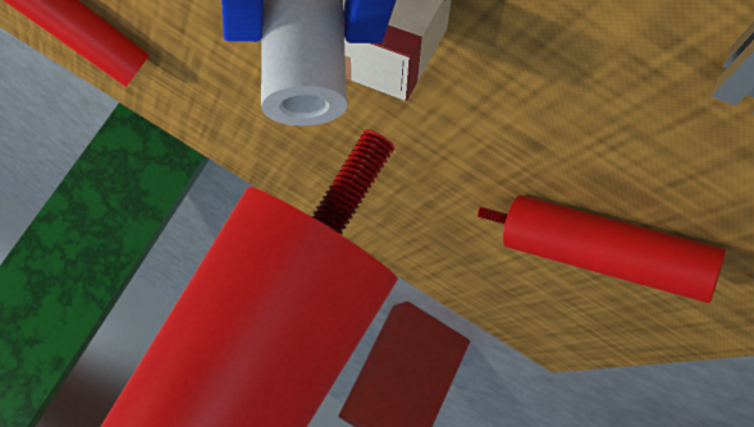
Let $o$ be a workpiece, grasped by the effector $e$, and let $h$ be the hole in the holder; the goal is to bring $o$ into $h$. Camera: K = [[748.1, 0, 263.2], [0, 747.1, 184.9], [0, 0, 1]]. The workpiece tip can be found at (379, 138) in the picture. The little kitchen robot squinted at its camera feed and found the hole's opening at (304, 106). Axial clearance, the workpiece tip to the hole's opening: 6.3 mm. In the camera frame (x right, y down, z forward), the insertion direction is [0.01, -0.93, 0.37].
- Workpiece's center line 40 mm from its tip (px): (246, 356)
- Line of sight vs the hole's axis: 62.6°
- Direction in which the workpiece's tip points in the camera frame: [0.53, -0.84, 0.11]
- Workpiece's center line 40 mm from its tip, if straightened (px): (394, 398)
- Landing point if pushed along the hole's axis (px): (377, 103)
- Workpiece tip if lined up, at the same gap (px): (304, 141)
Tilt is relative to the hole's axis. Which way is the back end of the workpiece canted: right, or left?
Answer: It's canted left.
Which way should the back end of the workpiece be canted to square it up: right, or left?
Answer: It should be canted right.
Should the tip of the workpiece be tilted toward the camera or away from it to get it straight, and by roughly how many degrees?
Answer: Away from the camera, 9.8°
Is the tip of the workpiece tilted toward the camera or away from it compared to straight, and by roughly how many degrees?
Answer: Toward the camera, 9.8°
